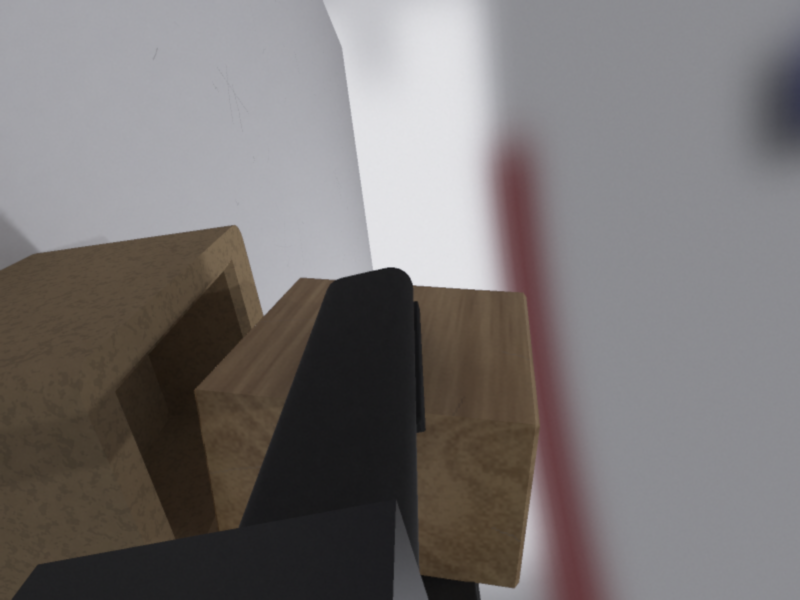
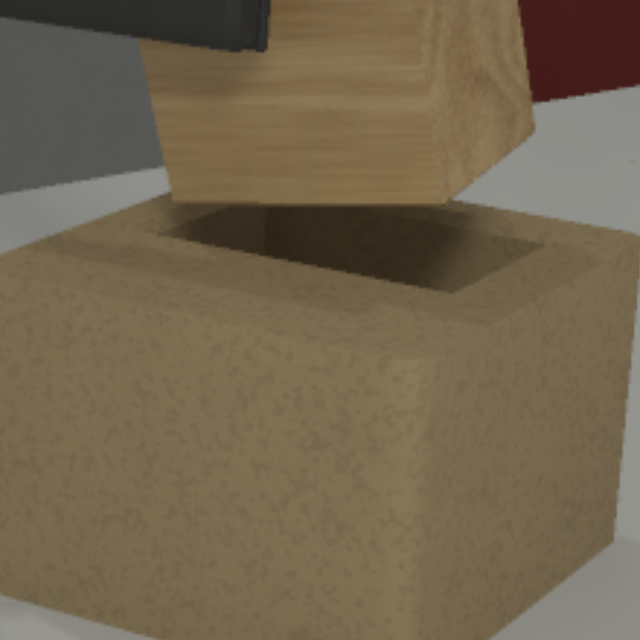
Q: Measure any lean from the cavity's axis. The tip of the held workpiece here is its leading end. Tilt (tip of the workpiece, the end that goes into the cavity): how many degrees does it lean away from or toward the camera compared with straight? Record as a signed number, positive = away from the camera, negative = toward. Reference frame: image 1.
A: 3.6°
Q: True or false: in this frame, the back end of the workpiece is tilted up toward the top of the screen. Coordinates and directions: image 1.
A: False
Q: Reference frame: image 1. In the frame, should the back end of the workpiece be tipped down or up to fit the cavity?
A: up
